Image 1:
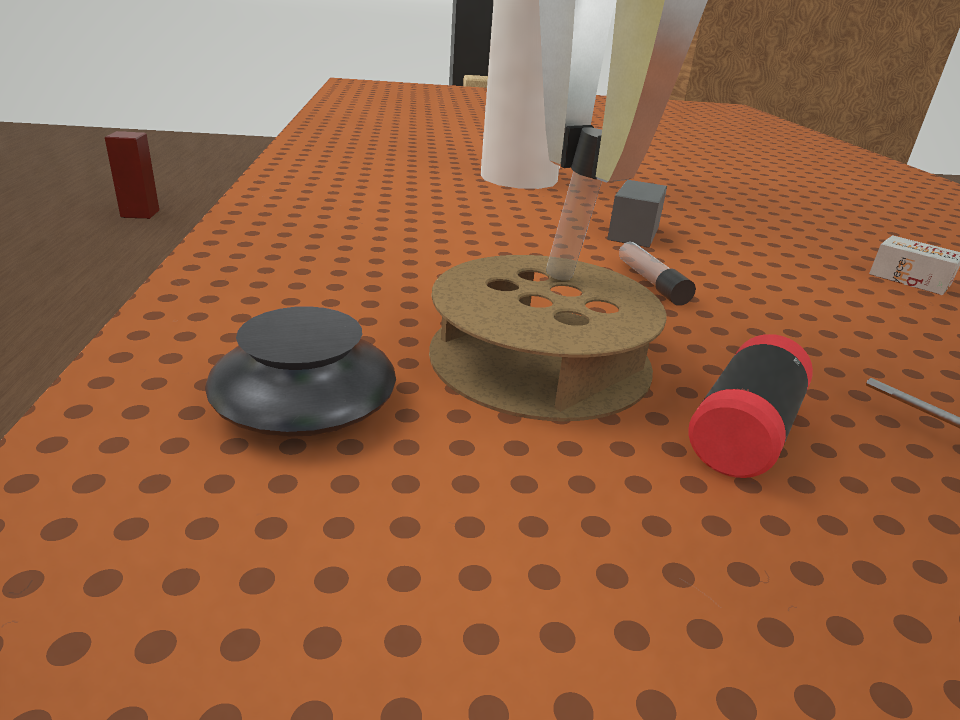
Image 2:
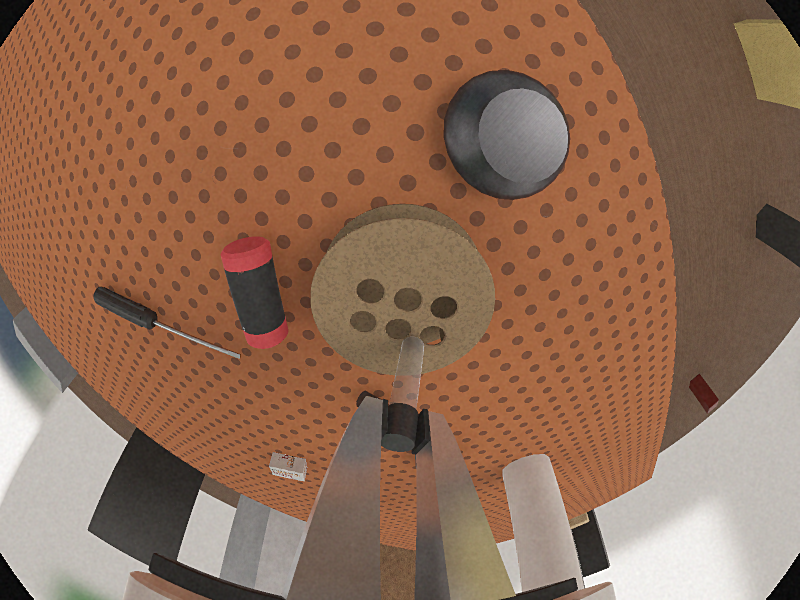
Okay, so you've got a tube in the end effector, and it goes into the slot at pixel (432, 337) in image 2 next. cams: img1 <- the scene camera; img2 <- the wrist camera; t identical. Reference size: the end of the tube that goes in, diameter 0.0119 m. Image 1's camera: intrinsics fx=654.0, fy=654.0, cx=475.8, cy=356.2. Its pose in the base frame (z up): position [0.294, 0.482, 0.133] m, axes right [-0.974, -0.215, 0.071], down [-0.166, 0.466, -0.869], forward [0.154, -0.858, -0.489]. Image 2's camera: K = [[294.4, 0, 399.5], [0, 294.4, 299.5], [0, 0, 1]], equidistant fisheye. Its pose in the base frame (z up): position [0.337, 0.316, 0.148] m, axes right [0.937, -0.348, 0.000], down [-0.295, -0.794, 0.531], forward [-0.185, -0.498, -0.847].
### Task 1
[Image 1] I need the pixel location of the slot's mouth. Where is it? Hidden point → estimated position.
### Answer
[533, 274]
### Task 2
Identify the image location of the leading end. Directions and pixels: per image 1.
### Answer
[558, 274]
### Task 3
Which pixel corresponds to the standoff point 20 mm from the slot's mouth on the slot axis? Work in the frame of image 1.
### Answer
[539, 229]
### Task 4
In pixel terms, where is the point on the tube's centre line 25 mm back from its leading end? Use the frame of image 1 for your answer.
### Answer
[574, 219]
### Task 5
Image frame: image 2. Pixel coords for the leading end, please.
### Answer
[413, 344]
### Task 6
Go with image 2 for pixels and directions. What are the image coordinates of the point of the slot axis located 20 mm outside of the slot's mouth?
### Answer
[435, 363]
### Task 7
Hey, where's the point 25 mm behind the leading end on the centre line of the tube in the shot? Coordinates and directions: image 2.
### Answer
[407, 378]
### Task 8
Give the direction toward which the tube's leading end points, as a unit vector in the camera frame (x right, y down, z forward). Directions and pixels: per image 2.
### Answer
[0.14, -0.53, 0.84]
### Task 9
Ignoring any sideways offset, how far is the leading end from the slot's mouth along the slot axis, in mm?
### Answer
1.8 mm
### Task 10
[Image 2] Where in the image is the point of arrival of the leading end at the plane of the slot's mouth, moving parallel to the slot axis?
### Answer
[413, 342]
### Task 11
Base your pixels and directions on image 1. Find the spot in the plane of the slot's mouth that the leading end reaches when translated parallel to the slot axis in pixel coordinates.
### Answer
[558, 278]
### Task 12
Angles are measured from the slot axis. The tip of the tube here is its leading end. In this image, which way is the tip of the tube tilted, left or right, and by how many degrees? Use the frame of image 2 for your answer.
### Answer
Right, 8.1 degrees
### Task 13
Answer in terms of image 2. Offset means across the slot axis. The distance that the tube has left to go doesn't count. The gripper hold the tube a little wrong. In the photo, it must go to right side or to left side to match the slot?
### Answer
Right side
